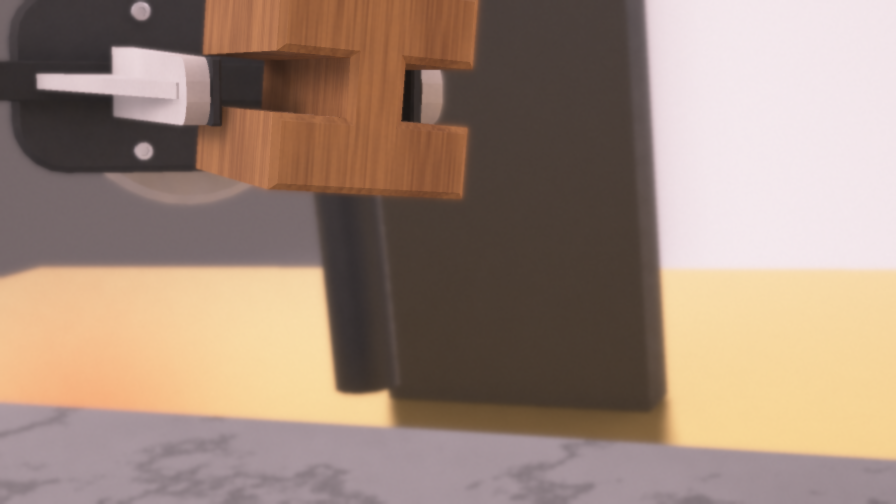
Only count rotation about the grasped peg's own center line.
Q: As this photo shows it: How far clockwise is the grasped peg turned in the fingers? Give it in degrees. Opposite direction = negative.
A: +4
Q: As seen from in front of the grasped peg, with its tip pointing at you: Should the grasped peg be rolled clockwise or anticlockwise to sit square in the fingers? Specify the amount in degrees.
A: 4 degrees anticlockwise
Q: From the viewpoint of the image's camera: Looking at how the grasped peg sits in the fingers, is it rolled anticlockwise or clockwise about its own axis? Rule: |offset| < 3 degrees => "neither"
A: Clockwise
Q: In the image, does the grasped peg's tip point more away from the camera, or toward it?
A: Toward
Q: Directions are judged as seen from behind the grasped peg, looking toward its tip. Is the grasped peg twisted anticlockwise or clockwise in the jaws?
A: Anticlockwise
